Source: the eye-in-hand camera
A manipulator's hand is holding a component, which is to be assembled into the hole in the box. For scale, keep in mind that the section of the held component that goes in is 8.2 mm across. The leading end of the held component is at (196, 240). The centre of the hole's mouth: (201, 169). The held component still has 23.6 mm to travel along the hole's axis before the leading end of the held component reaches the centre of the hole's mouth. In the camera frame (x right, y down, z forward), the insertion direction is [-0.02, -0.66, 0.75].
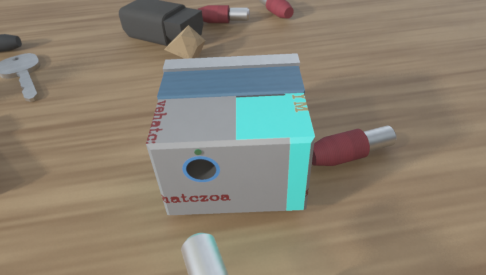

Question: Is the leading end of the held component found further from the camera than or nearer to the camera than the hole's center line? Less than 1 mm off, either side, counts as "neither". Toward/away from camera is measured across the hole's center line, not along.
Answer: neither
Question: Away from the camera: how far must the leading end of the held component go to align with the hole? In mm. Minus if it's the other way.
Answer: 0.2
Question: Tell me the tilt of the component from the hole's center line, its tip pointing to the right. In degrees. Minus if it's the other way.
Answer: -21
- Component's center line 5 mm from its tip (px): (202, 258)
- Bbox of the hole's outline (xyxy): [186, 158, 216, 179]
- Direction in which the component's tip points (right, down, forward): [-0.37, -0.61, 0.70]
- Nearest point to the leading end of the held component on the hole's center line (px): (194, 241)
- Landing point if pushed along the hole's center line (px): (203, 169)
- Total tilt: 21°
